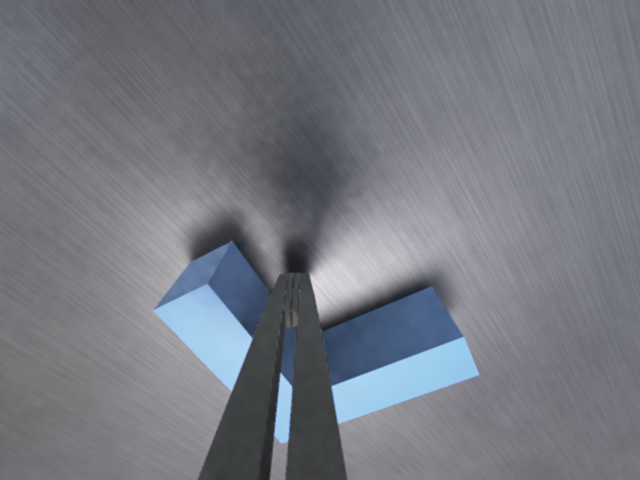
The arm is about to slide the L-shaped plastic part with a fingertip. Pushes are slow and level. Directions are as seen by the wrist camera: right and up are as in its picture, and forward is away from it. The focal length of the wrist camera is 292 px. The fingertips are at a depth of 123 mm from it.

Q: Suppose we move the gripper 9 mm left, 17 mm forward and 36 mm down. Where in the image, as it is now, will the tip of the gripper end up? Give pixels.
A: [279, 350]

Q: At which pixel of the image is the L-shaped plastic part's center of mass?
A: [313, 349]

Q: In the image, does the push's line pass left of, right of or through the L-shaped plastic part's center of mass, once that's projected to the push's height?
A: Left of it

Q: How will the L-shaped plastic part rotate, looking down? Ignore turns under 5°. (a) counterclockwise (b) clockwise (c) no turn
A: a
